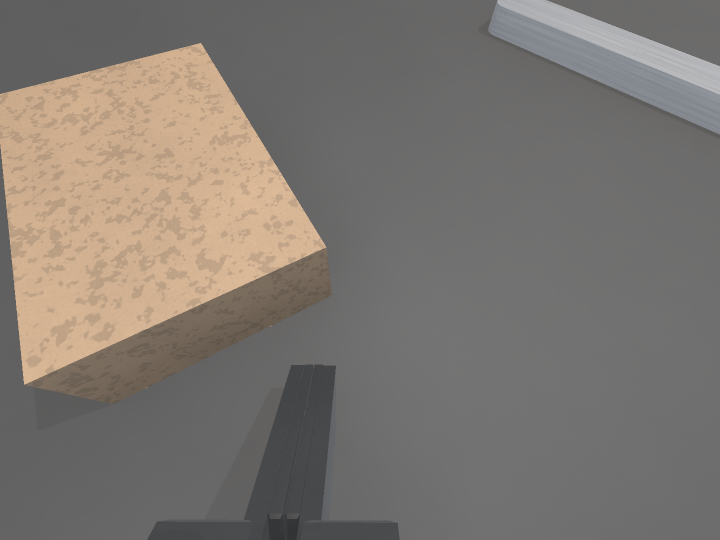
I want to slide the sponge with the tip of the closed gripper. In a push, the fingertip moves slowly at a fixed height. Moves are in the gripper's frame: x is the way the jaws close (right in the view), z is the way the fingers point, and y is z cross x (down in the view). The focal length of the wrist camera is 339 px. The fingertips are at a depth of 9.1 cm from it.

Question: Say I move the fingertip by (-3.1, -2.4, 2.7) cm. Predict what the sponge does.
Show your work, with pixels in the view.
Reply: The push goes from (314, 394) to (225, 274).
In the view, it goes mostly up.
The center of mass is at (164, 195). Projected to the push's height, it's at (174, 209).
The push's line passes through the center of mass.
Pushing up, through the center of mass, slides it with almost no turn.
Answer: It slides along with almost no turn.
